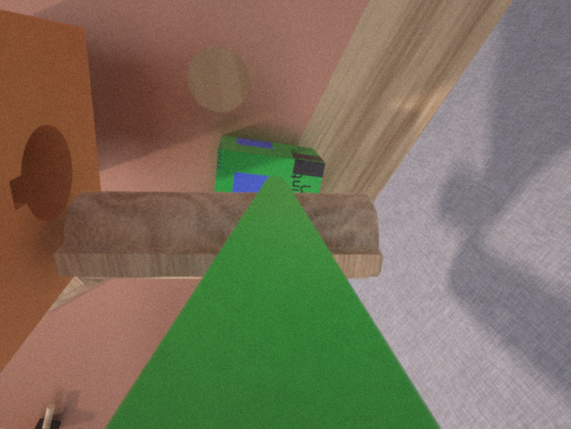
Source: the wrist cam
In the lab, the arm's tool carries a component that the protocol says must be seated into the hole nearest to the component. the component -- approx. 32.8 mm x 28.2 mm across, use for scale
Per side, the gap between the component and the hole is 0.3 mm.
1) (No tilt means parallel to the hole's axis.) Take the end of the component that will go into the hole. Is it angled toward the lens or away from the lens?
Away from the lens
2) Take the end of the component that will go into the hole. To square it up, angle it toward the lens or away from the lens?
Toward the lens
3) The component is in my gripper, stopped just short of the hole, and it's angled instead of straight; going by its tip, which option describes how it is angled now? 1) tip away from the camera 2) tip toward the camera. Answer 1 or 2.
1
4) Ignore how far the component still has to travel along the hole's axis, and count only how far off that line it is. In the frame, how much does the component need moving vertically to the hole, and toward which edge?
18.3 mm, toward the top edge
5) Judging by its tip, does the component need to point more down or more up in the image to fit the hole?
up
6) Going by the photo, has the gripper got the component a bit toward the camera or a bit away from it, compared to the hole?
A bit away from the camera, 6.6 mm.
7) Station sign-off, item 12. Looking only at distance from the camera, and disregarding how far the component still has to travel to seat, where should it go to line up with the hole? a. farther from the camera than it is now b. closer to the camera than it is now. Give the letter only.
b
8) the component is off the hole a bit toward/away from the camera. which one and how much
away, 6.6 mm
